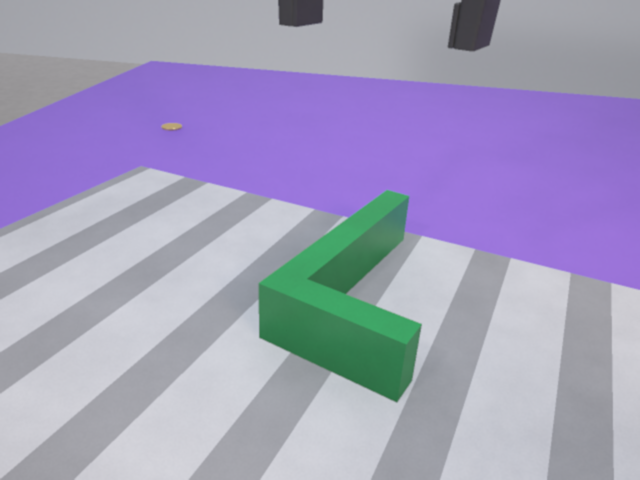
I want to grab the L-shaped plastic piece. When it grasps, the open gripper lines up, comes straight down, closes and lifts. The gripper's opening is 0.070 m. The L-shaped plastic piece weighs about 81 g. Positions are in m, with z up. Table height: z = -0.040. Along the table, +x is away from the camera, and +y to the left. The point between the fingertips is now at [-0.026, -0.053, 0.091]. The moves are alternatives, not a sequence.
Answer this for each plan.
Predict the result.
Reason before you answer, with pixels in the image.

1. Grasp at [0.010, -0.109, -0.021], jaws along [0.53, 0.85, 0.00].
Open fingertips: [394, 215] and [507, 249]
Their height above the table: 0.019 m
Way in: a finger hits the L-shaped plastic piece at [401, 193].
Answer: A finger hits the L-shaped plastic piece on the way in.

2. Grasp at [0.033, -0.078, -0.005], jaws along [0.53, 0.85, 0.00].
Open fingertips: [345, 175] and [449, 203]
Their height above the table: 0.035 m
Way in: clear.
Between the pads: nothing. They close 0.004 m short of it.
Answer: The fingers miss it, and close on air.
